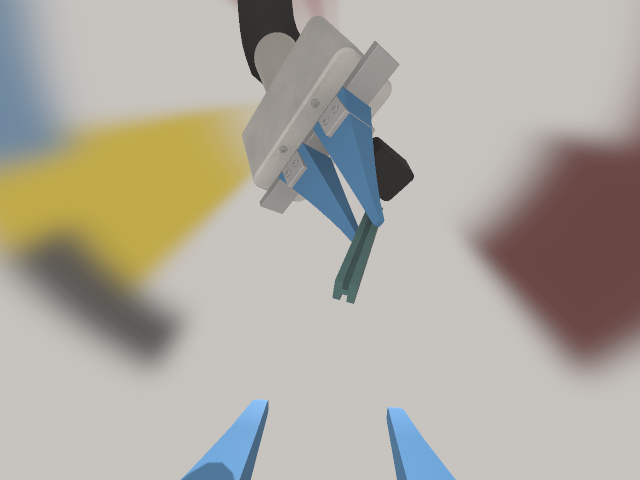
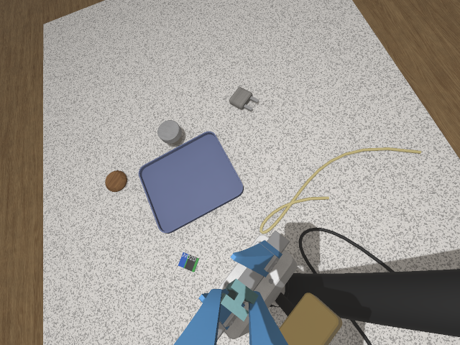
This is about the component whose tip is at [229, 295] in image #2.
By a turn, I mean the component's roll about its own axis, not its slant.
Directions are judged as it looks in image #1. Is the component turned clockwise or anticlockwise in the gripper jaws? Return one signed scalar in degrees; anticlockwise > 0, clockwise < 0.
31
